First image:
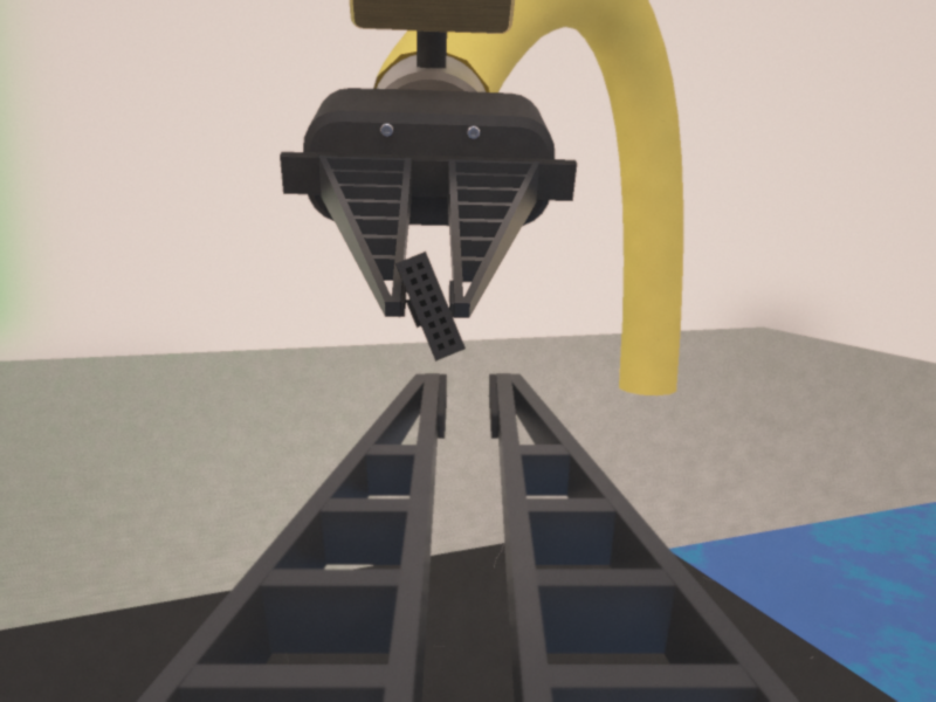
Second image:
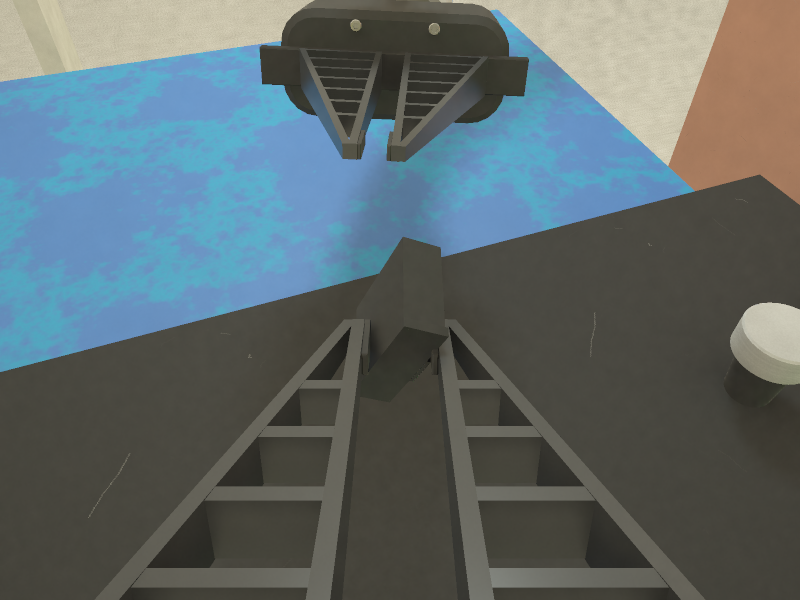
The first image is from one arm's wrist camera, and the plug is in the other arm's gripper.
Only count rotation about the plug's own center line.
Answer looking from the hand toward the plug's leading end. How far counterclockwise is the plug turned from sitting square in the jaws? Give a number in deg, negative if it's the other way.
-23

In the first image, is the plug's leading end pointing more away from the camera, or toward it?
toward

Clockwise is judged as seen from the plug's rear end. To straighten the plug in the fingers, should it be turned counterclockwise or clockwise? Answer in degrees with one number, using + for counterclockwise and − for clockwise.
23
